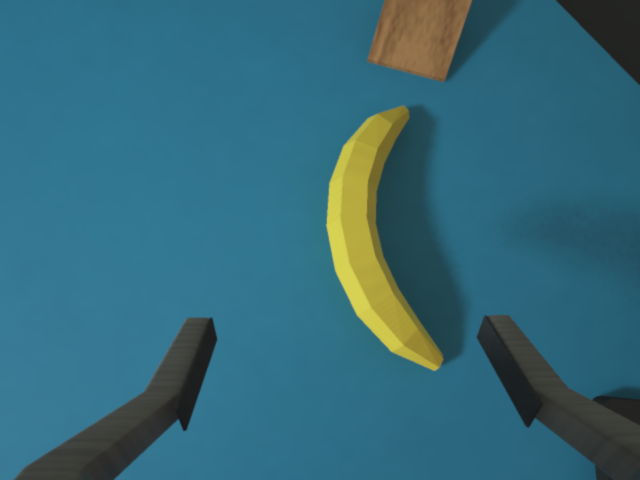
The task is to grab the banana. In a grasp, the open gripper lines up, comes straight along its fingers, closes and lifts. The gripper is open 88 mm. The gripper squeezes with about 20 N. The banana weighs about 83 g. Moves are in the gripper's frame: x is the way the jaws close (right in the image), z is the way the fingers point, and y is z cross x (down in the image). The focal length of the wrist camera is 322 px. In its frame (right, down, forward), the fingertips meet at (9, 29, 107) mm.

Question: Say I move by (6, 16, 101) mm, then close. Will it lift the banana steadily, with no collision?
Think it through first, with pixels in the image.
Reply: Open fingertips: (272, 226) and (412, 225)
Their height above the table: 11 mm
Way in: clear.
The fingers overlap it by 27 mm from their tips.
Width at the pads: 32 mm
Once gripped, the pads press on it about 5° from head-on.
Weight: about 83 g
Center of mass: (368, 224)
The pads can hold that.
Answer: Yes.

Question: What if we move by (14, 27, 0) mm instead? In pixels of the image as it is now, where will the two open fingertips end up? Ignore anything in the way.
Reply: (264, 380) and (498, 378)

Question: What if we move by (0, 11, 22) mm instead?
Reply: (233, 307) and (450, 305)

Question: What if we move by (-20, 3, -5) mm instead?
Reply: (149, 346) and (422, 344)

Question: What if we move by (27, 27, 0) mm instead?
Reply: (299, 378) and (532, 375)
